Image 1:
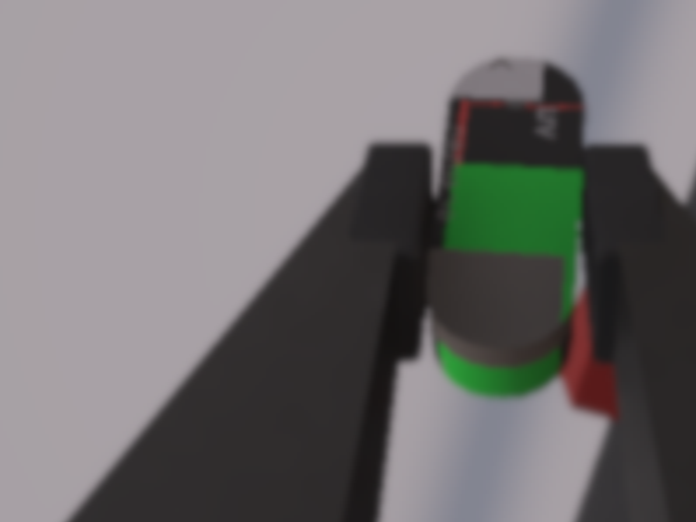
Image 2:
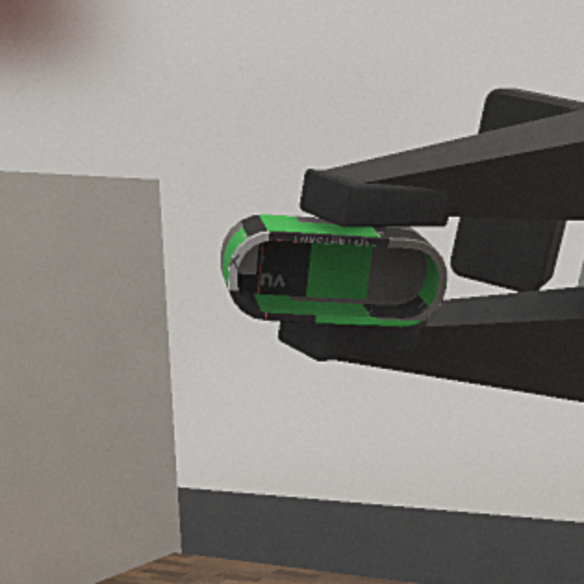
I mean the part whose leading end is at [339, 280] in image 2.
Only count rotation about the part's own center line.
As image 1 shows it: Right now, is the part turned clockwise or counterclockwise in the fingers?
clockwise
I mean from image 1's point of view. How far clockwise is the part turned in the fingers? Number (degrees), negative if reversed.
4
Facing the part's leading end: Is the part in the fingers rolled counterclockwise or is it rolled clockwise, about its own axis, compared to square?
counterclockwise
